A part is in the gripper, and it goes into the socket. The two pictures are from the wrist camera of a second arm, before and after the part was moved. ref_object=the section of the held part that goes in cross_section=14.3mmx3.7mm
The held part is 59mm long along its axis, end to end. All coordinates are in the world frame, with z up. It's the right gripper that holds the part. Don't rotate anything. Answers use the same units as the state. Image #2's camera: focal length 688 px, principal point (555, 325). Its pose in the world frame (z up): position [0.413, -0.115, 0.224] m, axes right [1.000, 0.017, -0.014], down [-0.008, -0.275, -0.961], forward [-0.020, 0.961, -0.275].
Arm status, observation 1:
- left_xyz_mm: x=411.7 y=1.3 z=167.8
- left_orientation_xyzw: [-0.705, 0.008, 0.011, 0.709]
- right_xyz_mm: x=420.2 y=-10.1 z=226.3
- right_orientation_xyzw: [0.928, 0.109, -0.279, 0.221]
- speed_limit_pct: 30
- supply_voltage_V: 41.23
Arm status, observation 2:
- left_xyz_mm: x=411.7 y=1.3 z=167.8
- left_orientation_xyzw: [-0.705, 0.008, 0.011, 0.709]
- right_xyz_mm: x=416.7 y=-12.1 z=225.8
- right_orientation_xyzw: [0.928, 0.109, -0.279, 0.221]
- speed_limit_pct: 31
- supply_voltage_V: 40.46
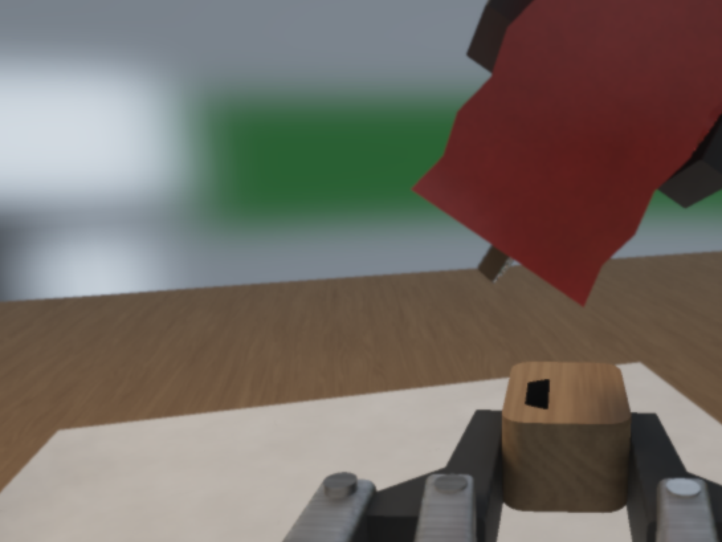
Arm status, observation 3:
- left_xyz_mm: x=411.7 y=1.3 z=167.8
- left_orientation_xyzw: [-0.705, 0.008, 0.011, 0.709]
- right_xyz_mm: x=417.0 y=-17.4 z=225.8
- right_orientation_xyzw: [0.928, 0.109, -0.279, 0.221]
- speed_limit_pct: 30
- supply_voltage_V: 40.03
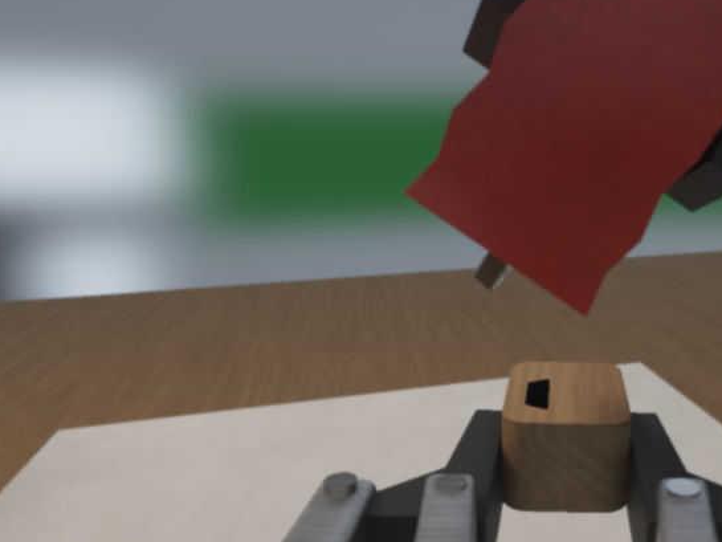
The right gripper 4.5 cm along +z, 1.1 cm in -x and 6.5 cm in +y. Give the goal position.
x=406.0 y=47.6 z=270.8
